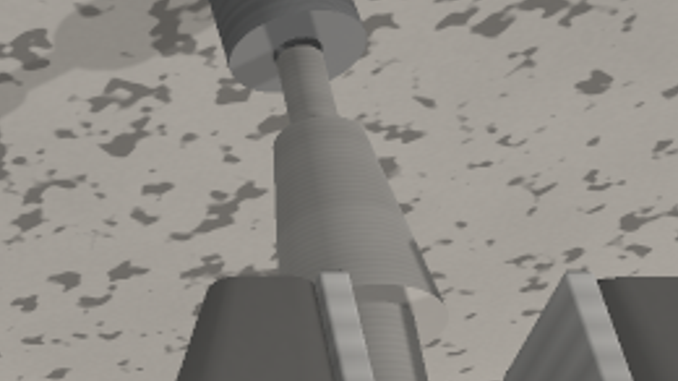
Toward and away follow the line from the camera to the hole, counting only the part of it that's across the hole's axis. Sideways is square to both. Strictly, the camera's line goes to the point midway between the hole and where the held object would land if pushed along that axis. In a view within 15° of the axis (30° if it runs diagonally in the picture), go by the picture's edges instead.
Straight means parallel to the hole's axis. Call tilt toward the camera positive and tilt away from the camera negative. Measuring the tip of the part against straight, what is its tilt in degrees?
-3°
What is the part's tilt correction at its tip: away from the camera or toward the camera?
The tip needs 3° toward the camera.
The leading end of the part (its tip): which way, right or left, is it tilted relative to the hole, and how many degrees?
Right, 5°
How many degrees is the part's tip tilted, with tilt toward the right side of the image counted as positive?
5°
